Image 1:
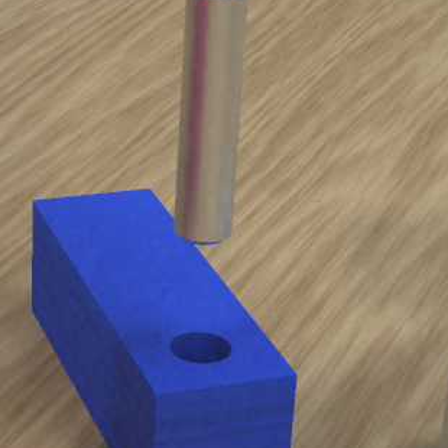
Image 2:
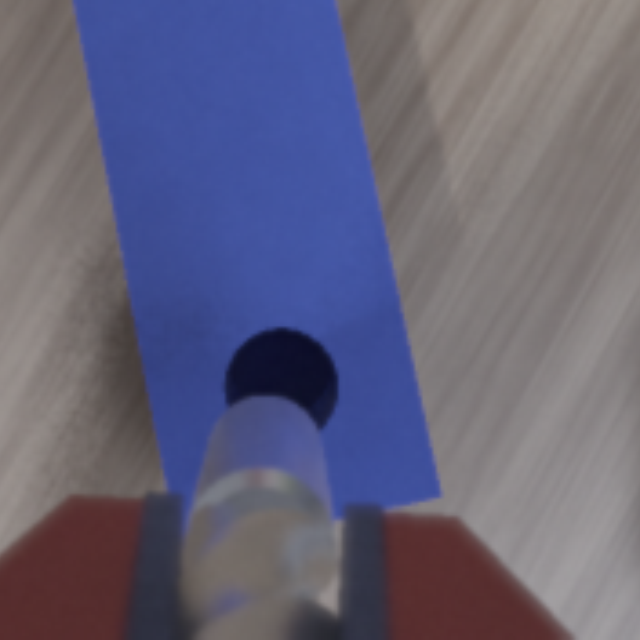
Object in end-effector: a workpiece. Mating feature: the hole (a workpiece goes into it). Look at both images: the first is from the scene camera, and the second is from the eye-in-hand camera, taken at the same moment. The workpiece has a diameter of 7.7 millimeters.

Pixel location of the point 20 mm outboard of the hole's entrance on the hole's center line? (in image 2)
[281, 419]
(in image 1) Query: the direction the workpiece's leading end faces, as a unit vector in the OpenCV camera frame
[-0.04, 0.89, 0.45]
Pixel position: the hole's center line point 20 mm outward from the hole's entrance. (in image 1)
[208, 216]
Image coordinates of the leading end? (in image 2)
[265, 454]
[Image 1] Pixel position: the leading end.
[202, 234]
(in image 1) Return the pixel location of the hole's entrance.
[200, 347]
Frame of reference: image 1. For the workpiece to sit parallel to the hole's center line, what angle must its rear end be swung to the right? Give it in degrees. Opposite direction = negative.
0
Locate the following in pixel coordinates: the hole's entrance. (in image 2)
[281, 386]
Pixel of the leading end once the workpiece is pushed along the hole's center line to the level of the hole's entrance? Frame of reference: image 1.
[195, 356]
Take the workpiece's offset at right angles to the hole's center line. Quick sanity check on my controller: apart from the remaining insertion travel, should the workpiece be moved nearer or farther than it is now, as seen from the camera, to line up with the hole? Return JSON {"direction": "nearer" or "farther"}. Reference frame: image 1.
{"direction": "farther"}
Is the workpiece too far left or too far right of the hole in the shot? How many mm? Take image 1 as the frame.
Left, 0.7 mm
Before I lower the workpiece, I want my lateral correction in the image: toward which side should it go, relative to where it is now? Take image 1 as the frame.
The right.
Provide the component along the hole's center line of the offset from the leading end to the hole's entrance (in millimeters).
18.5 mm
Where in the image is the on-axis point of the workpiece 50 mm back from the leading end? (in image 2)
[256, 617]
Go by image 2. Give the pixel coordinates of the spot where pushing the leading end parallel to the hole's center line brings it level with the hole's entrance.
[267, 419]
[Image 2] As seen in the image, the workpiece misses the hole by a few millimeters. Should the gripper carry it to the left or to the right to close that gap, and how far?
To the right, 1.1 mm
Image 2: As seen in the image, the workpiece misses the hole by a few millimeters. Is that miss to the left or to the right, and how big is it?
To the left, 1.1 mm
